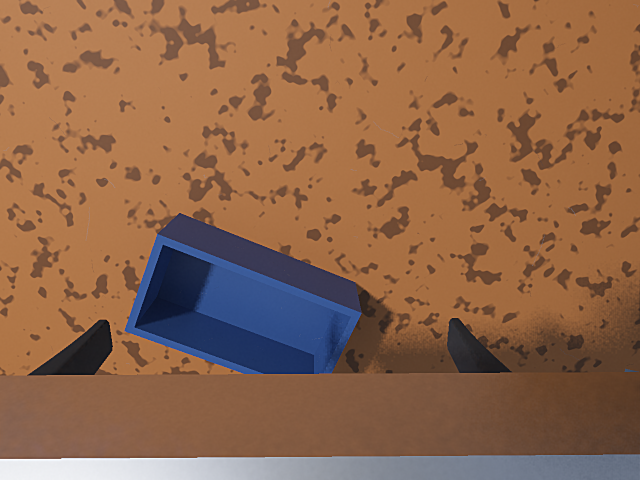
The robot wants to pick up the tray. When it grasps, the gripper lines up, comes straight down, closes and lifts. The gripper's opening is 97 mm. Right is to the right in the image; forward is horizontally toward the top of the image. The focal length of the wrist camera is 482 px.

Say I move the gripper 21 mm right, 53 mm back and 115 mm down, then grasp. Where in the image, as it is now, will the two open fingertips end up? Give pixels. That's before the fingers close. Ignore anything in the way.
(247, 316) and (423, 315)

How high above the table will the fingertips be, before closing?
17 mm

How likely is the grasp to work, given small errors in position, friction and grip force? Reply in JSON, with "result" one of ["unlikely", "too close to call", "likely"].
{"result": "likely"}
